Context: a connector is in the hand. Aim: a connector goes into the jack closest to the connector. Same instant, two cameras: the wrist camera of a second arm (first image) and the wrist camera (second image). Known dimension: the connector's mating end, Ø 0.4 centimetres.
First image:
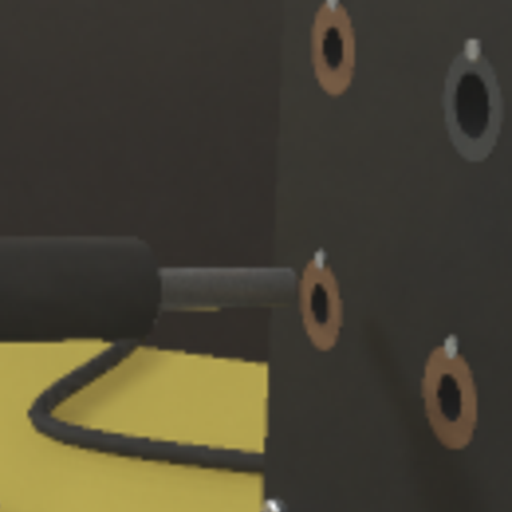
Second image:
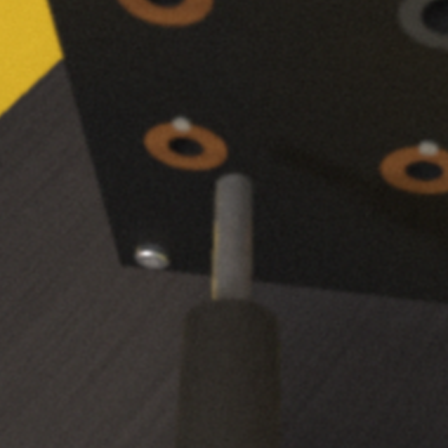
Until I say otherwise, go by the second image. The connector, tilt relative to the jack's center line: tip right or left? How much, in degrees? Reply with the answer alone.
Left, 6°
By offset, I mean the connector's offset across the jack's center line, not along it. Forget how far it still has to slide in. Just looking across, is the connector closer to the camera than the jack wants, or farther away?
closer
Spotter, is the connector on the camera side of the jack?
Yes
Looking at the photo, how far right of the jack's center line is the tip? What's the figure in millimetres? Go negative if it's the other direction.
6.3
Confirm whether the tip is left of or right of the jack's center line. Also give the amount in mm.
Right, 6.3 mm
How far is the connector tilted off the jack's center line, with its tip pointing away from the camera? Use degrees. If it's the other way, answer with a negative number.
8
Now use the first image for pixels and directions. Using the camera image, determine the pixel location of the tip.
(291, 286)
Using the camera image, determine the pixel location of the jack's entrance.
(320, 304)
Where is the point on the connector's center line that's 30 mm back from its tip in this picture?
(23, 290)
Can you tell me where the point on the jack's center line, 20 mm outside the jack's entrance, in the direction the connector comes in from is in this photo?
(147, 323)
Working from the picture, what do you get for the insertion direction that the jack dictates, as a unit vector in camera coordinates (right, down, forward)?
[0.94, -0.07, 0.33]
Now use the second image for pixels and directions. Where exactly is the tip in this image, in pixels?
(234, 181)
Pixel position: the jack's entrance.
(185, 146)
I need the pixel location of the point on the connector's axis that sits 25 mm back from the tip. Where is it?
(229, 390)
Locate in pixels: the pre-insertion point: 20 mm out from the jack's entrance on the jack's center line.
(154, 300)
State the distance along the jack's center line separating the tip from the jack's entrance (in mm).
7.0 mm
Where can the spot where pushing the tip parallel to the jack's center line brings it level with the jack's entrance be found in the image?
(243, 129)
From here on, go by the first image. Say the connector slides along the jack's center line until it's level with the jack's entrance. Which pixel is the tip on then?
(353, 280)
